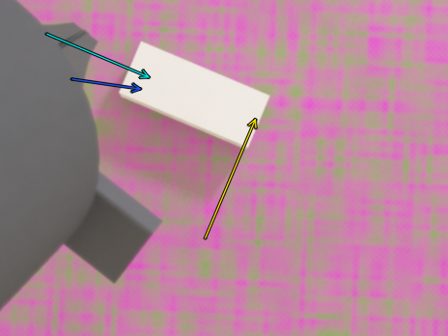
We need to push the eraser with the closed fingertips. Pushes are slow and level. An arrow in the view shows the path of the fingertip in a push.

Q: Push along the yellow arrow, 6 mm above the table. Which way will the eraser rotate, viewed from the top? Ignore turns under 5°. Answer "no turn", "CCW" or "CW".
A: CCW
